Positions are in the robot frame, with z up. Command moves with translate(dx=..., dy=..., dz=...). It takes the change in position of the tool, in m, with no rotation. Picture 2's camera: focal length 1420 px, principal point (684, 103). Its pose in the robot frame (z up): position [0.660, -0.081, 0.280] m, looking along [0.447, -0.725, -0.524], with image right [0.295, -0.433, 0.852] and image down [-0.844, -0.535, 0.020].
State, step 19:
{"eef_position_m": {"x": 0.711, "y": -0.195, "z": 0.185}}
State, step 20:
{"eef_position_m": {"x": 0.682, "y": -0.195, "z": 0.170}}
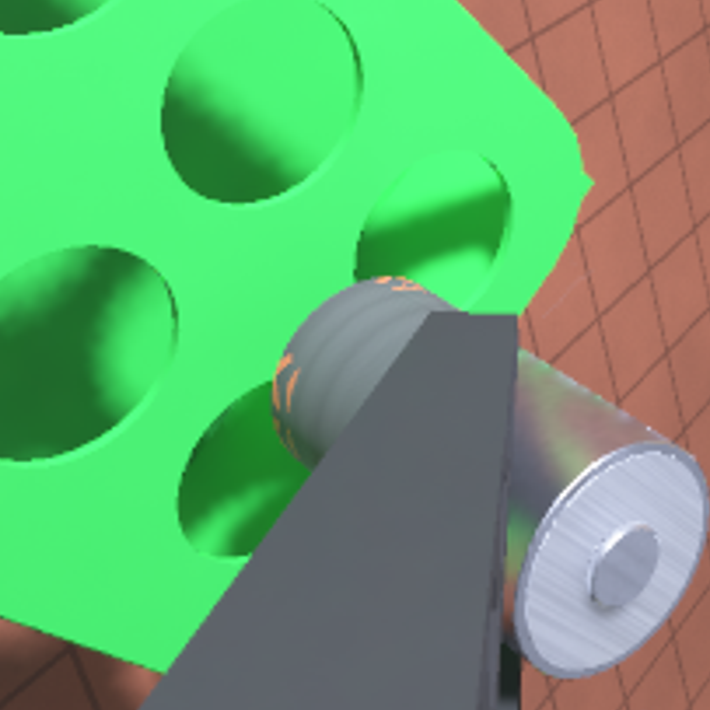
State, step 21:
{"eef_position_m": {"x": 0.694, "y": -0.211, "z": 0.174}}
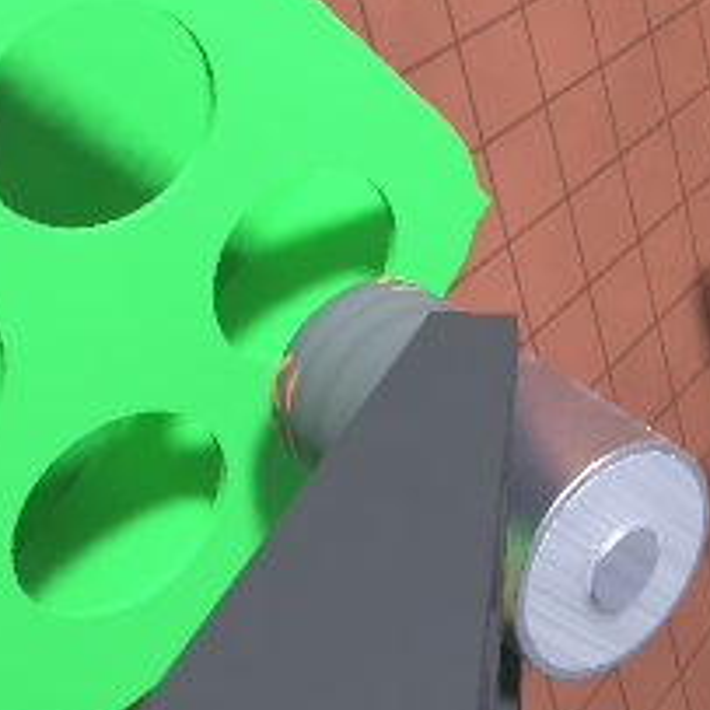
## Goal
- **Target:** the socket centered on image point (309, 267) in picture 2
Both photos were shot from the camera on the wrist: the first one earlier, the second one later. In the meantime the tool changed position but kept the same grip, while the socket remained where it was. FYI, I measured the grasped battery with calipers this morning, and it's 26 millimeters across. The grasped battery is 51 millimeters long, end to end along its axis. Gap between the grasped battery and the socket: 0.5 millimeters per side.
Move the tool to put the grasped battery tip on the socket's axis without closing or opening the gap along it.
translate(dx=0.007, dy=0.008, dz=0.002)

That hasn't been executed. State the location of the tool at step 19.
{"x": 0.711, "y": -0.195, "z": 0.185}
